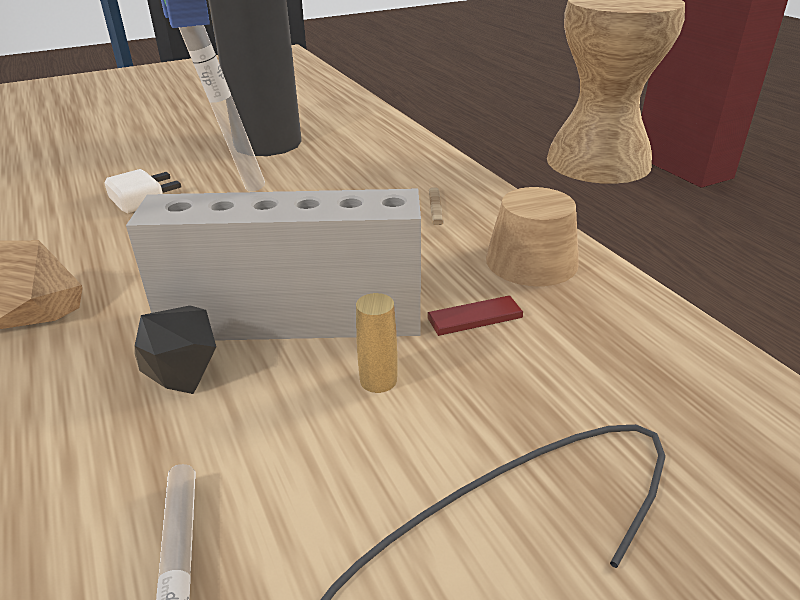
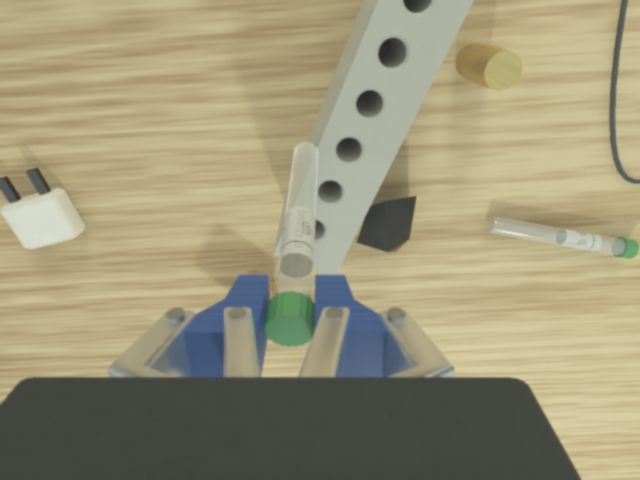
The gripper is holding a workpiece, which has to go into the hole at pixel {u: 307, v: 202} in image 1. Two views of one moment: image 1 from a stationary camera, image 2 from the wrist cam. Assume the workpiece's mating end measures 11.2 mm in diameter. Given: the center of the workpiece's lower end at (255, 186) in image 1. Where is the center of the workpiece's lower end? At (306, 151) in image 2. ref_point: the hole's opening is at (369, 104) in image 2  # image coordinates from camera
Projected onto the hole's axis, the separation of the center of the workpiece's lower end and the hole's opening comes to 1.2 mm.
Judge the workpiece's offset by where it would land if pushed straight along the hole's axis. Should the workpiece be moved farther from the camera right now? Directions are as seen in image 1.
No

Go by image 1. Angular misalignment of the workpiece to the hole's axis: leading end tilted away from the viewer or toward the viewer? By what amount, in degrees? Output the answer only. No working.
away, 1 degree

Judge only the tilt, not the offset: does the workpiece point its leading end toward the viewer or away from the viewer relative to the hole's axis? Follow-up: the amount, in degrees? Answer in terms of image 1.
away, 1 degree

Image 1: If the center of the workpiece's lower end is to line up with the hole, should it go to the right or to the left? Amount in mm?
right, 26 mm

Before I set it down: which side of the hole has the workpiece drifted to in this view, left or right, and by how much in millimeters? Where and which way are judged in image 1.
Left, 26 millimeters

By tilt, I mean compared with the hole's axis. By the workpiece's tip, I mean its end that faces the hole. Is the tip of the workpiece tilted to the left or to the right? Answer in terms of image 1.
The tip is tilted to the right.

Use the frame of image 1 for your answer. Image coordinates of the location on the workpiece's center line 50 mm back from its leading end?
(220, 99)

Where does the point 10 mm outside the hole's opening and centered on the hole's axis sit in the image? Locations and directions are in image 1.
(305, 184)

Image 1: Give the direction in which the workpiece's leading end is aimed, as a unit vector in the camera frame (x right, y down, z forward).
[0.21, 0.76, 0.61]

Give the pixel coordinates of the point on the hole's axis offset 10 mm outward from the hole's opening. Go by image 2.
(372, 108)

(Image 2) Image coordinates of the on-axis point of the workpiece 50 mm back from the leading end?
(300, 216)

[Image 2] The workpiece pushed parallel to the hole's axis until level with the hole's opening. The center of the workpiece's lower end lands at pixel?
(306, 150)

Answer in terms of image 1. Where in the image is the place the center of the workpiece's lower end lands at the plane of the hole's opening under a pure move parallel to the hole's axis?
(256, 188)

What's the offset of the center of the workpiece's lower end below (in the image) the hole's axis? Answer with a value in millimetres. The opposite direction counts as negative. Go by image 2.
+21

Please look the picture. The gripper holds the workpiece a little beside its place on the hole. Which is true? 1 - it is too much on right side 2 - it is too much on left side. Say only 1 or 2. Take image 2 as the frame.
2

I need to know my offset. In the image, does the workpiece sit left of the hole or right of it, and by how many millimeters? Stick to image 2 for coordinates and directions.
Left of it, 28 mm
